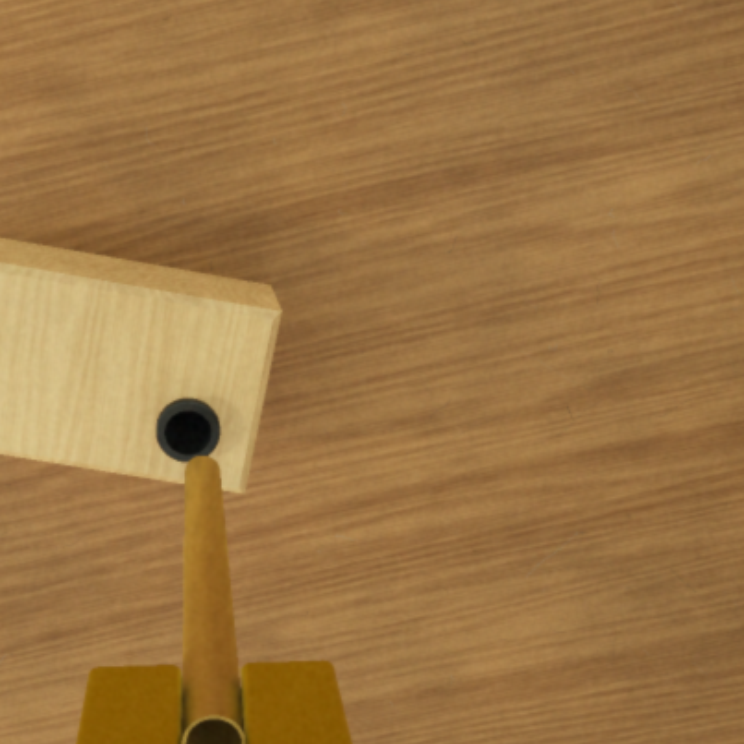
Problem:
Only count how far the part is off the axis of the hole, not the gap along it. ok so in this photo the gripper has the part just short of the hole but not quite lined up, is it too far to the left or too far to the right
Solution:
too far to the right

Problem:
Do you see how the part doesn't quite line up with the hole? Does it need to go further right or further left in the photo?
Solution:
It needs to go further left.

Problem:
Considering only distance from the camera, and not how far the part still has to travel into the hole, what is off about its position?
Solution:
It is too far from the camera

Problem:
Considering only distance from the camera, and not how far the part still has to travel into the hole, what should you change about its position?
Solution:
Move it closer to the camera
